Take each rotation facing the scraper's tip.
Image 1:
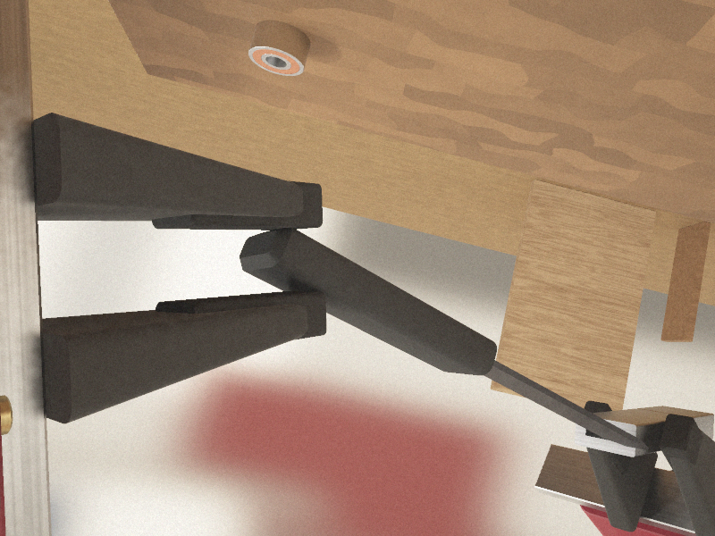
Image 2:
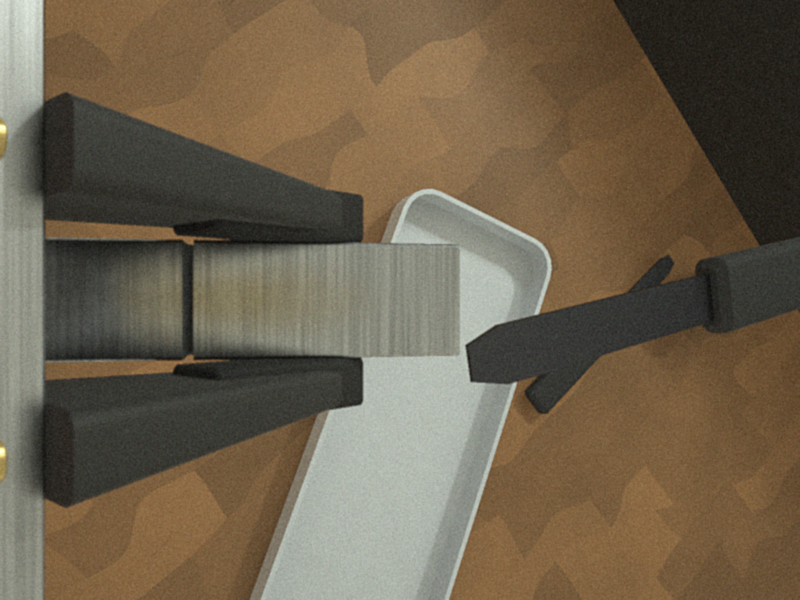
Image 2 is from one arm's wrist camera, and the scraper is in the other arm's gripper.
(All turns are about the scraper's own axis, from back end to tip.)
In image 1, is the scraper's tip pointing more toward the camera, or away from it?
away
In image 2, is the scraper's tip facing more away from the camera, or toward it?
toward
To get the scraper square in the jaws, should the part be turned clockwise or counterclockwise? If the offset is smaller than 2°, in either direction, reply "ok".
counterclockwise
